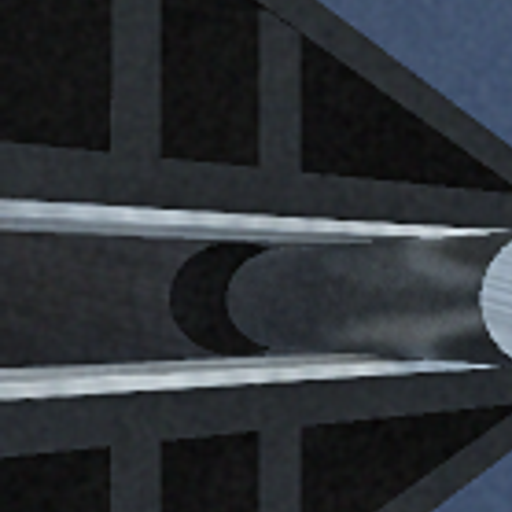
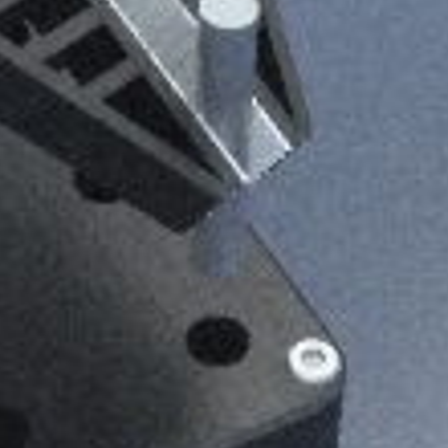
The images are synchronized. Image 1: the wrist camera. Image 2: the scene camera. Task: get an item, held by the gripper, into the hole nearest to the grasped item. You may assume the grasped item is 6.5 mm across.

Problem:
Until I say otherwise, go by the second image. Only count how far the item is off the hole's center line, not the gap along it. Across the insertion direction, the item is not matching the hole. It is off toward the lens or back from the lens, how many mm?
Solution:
Back from the lens, 0.6 mm.
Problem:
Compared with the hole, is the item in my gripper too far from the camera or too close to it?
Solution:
It's too far from the camera.
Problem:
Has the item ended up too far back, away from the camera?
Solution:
Yes
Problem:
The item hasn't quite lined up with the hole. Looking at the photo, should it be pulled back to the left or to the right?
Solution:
It should be pulled back to the right.
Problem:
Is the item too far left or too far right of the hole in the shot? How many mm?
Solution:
Left, 0.7 mm
